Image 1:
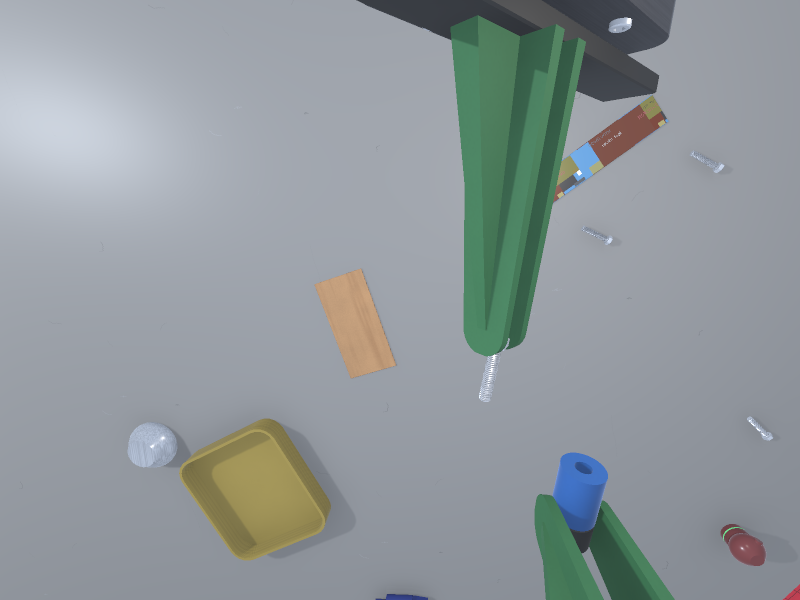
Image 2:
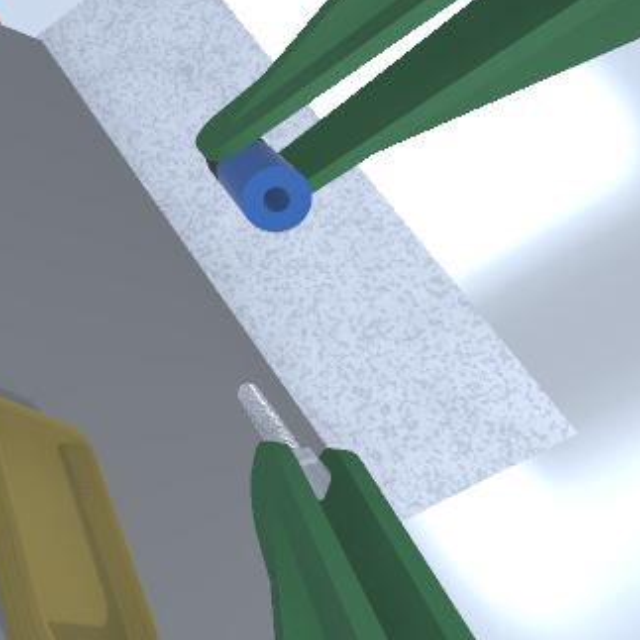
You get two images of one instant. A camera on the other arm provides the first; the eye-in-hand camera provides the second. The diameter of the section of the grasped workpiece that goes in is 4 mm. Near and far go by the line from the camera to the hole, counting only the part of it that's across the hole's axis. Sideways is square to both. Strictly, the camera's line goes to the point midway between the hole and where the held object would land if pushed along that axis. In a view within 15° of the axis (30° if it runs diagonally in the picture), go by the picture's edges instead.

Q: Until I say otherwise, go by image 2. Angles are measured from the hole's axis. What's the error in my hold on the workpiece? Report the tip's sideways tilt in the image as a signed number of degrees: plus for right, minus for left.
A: -6°
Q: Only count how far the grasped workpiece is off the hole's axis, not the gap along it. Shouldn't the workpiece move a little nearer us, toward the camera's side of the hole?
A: Yes
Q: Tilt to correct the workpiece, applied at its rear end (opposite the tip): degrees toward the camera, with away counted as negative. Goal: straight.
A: -3°
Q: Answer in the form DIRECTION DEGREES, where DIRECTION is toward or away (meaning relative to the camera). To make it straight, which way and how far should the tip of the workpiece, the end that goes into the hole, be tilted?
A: toward 3
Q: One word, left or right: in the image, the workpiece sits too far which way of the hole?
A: left
